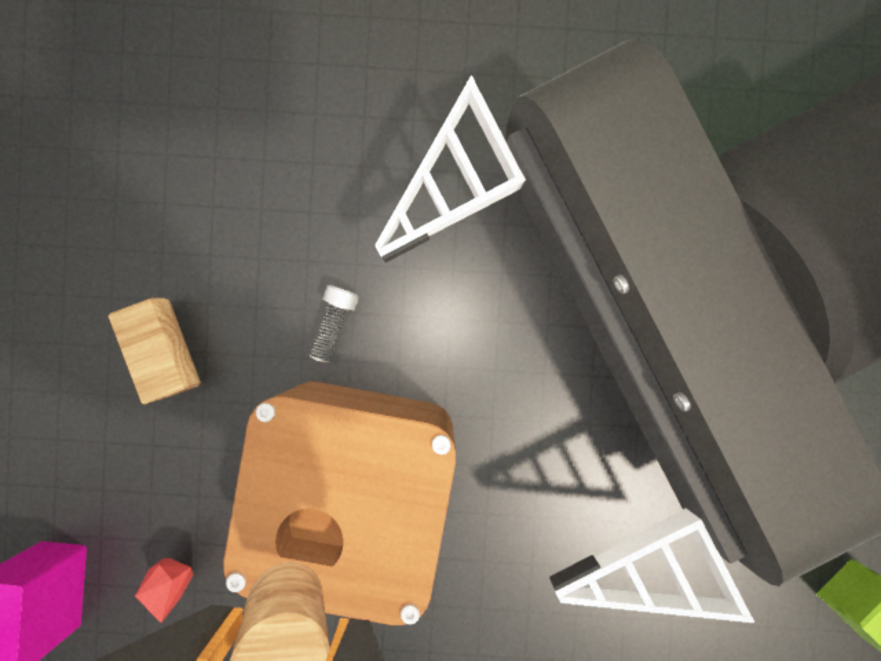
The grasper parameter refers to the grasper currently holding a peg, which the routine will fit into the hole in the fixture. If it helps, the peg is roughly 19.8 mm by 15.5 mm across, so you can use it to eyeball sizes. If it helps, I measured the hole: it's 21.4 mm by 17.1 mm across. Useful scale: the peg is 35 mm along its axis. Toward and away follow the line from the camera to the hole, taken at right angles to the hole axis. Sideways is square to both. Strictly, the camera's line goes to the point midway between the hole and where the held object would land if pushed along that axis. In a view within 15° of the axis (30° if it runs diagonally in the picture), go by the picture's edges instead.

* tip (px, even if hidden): (285, 599)
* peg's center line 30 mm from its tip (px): (281, 656)
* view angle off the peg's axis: 20.1°
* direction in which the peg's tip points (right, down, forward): [-0.29, 0.16, 0.94]
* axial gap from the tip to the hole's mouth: 18.5 mm
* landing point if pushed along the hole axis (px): (305, 563)
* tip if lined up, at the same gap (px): (289, 575)
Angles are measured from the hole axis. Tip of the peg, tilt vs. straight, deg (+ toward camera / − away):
-18.3°
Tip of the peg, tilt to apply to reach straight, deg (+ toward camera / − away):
18.3°
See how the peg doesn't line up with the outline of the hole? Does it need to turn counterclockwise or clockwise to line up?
clockwise
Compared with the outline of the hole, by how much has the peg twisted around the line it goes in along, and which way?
Anticlockwise, 4.8°.
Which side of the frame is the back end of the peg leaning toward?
Right
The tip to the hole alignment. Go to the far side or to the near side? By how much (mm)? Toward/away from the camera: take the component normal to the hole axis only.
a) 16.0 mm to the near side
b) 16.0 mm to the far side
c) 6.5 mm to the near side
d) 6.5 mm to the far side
c
